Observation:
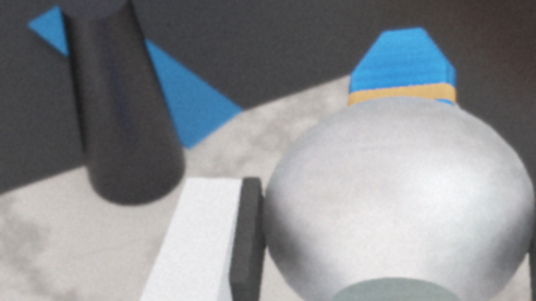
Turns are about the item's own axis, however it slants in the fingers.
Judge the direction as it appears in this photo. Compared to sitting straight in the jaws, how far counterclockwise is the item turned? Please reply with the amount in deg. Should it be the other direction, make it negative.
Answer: 10
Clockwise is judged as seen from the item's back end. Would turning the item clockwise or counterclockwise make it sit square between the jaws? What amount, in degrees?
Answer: clockwise, 10°
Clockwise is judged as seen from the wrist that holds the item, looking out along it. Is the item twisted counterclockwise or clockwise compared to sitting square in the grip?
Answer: counterclockwise
